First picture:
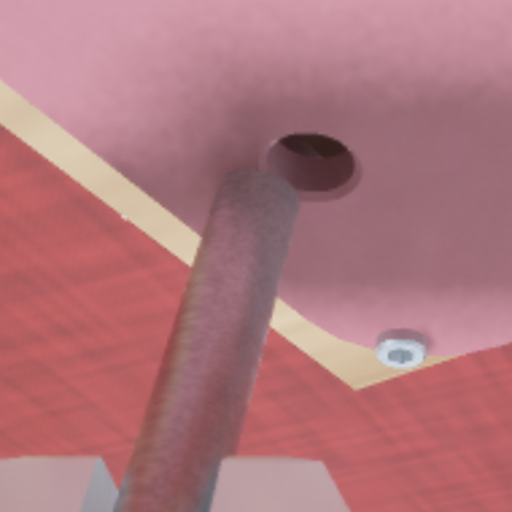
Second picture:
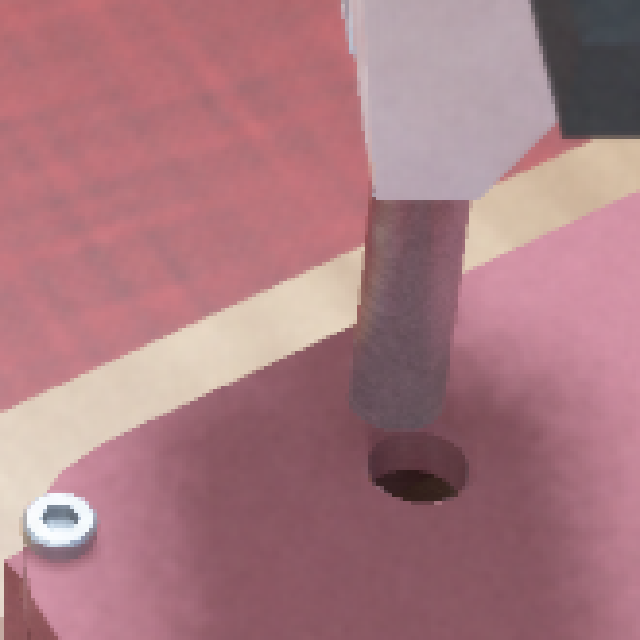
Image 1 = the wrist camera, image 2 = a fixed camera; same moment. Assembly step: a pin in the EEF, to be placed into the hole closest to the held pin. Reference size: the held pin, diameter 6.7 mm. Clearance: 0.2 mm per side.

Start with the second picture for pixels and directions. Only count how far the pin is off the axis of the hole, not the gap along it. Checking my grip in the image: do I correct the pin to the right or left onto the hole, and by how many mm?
Right, 2.2 mm
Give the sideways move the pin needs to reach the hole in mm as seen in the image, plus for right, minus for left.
+2.2 mm
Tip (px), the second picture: [395, 400]
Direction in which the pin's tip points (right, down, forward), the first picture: [0.10, -0.78, 0.62]
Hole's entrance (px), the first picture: [310, 169]
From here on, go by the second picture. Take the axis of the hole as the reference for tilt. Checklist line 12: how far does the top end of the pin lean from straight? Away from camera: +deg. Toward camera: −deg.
6°
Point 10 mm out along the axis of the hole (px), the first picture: [298, 269]
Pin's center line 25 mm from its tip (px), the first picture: [176, 484]
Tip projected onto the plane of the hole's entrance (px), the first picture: [261, 180]
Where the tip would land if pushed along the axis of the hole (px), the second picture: [393, 419]
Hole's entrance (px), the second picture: [419, 460]
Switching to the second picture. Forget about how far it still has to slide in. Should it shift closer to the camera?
Yes
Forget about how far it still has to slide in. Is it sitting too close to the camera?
No
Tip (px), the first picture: [258, 197]
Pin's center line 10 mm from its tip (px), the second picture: [410, 282]
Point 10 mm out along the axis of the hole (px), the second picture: [436, 353]
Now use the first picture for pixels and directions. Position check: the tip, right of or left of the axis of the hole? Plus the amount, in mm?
Left, 3.7 mm
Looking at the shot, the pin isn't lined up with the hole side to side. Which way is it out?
Left
